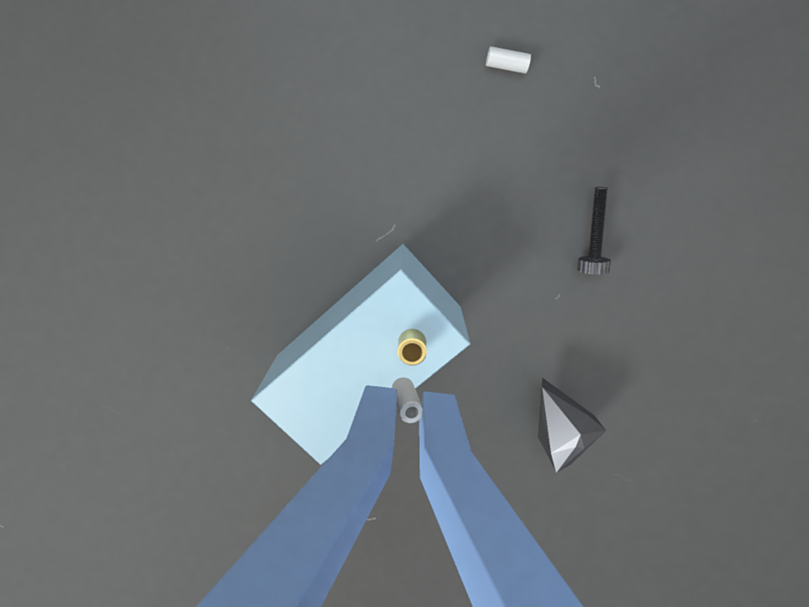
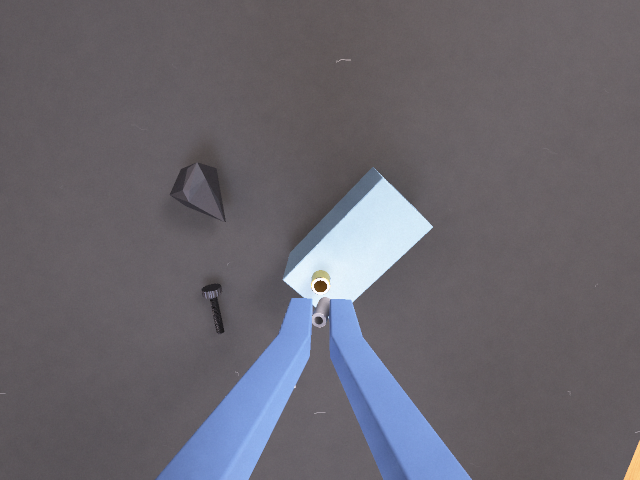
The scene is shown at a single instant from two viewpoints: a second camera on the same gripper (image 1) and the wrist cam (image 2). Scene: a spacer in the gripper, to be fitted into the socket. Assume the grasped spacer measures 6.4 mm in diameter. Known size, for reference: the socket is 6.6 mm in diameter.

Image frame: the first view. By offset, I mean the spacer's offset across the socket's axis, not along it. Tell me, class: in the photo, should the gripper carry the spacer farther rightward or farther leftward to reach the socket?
It should carry it farther rightward.

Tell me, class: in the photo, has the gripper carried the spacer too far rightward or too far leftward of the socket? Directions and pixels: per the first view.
It has carried it too far leftward.

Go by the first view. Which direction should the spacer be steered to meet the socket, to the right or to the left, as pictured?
It should be steered to the right.

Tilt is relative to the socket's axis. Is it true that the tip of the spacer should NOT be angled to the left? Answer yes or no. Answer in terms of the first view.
yes

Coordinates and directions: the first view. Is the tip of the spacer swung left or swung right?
It's swung left.

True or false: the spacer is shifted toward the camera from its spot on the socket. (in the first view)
False
